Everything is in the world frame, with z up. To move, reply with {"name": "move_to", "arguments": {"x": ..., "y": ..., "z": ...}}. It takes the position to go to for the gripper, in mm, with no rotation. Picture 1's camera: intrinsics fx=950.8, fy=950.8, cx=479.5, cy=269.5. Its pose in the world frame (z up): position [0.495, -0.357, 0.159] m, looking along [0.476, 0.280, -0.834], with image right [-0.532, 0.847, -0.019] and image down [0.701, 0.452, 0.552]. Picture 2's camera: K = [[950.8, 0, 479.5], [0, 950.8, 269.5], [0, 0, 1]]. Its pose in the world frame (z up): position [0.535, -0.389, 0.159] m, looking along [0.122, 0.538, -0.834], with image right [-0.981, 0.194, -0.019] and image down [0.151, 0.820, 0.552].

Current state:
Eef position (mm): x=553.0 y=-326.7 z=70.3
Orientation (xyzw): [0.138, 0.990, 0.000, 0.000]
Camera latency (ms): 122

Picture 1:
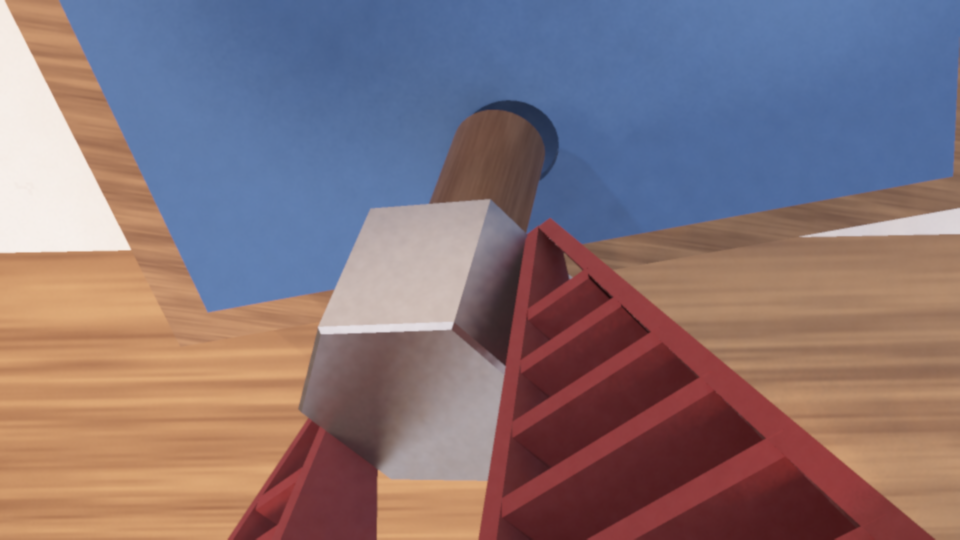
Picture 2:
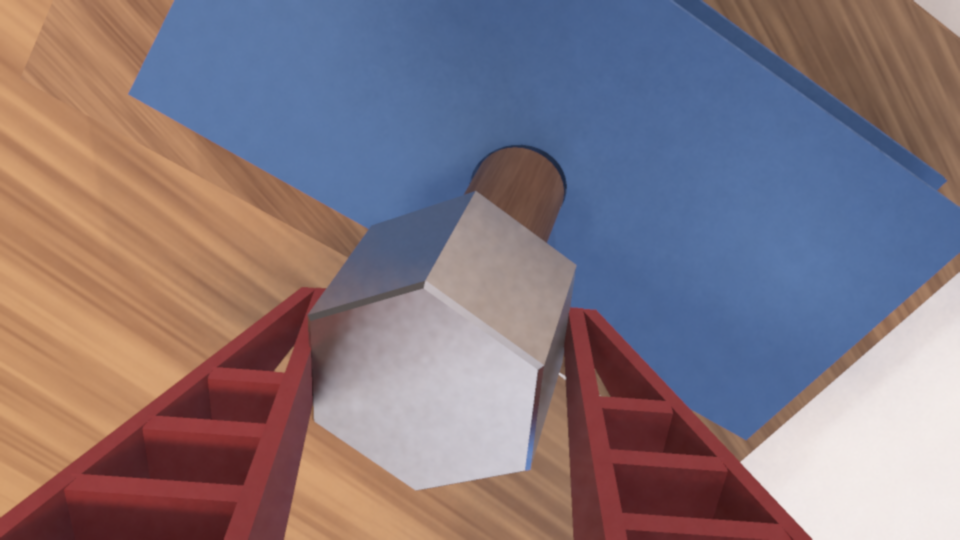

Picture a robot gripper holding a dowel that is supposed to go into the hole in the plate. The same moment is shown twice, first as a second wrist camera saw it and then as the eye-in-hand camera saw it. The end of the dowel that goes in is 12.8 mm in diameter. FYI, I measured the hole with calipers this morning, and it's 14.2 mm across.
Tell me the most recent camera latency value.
122 ms
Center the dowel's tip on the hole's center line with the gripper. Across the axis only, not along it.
{"name": "move_to", "arguments": {"x": 553.4, "y": -324.8, "z": 70.3}}
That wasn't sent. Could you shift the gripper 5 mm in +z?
{"name": "move_to", "arguments": {"x": 553.0, "y": -326.7, "z": 75.3}}
